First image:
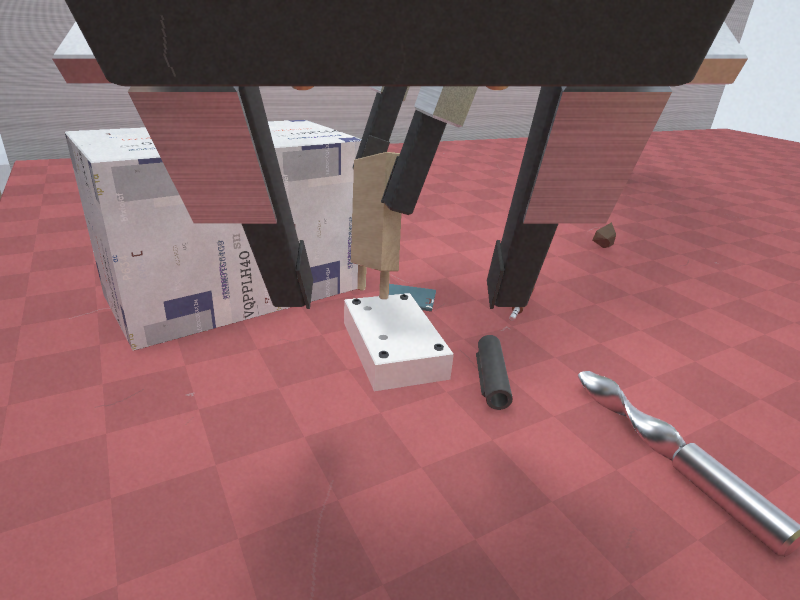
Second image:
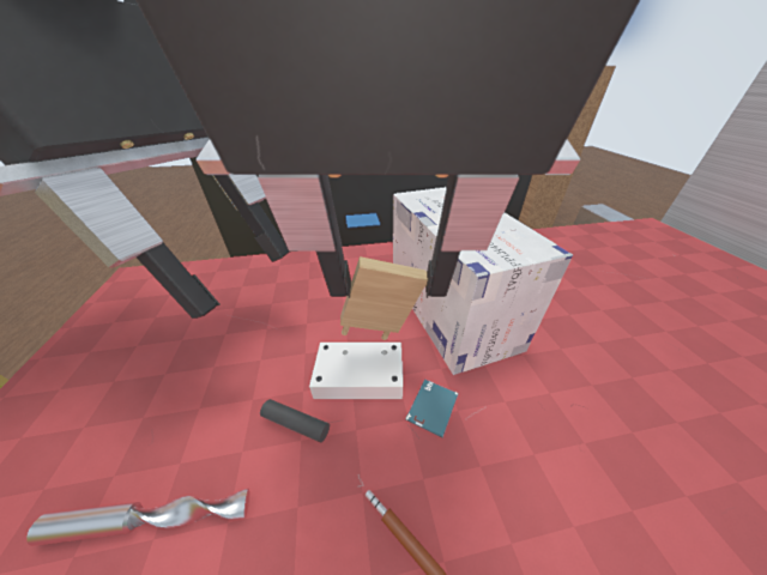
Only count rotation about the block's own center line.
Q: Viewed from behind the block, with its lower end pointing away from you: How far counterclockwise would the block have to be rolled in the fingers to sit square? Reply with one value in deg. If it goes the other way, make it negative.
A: -5.0
